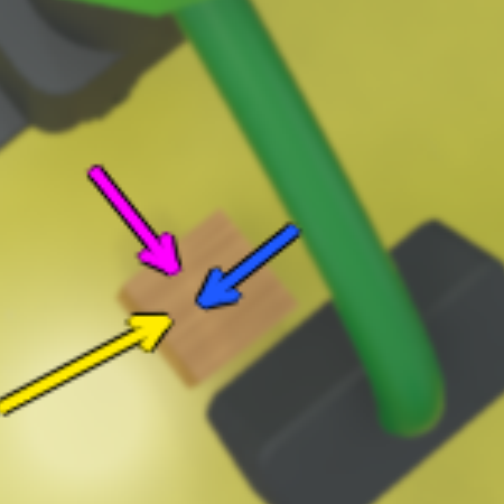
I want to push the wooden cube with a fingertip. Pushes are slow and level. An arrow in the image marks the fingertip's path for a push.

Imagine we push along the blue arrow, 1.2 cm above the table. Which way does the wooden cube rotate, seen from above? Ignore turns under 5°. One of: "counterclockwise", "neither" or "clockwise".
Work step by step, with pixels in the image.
The push goes from [292, 231] to [204, 301].
In the image, it goes mostly left.
The center of mass is at [203, 301].
The push's line passes through the center of mass.
Pushing left, through the center of mass, slides it with almost no turn.
Answer: neither
